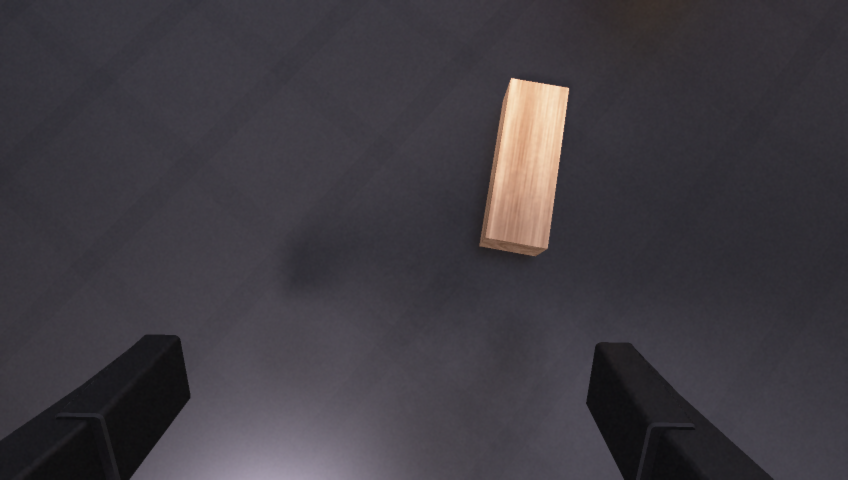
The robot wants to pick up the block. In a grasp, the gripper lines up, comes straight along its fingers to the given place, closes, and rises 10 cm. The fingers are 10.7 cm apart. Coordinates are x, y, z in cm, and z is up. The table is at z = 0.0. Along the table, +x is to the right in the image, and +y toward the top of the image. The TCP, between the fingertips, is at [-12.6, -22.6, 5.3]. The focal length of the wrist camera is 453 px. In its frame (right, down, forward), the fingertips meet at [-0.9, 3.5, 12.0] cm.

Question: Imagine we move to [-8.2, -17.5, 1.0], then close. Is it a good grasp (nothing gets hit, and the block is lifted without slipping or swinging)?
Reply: Yes.

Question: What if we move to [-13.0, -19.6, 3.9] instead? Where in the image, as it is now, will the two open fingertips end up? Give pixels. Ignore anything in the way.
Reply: [206, 264] and [552, 270]

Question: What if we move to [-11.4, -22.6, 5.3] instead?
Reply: [232, 367] and [635, 374]

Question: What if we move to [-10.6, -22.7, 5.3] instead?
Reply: [260, 371] and [663, 377]

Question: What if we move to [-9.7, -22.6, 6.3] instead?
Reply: [284, 371] and [723, 378]
